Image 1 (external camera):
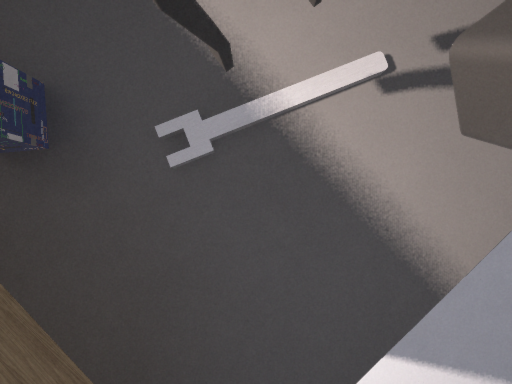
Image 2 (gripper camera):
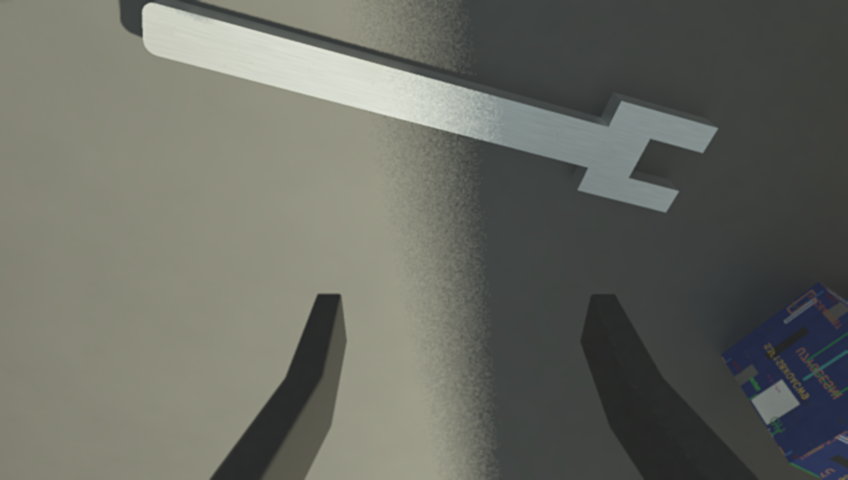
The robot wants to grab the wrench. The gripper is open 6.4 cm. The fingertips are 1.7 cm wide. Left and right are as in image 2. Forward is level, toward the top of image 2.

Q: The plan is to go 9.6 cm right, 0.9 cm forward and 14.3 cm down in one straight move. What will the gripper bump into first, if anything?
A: The wrench
